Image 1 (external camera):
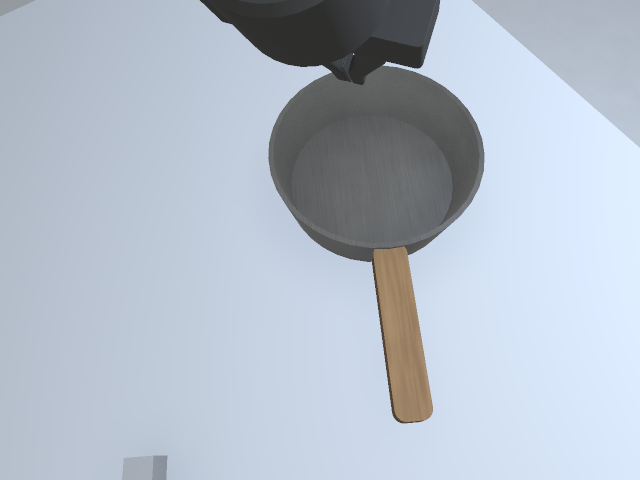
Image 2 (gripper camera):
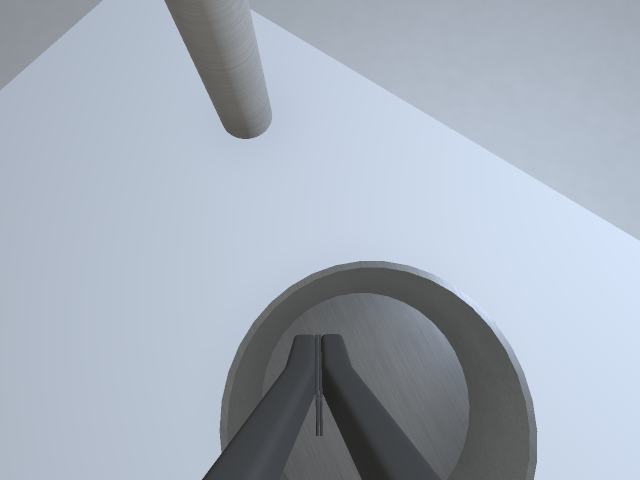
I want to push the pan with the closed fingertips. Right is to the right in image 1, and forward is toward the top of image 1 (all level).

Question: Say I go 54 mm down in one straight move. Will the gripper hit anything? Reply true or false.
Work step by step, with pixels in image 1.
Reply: Path of the gripper's tip: (352, 72) to (350, 121)
Height above the table: 80 mm to 26 mm
Nothing is in the way.
Answer: false
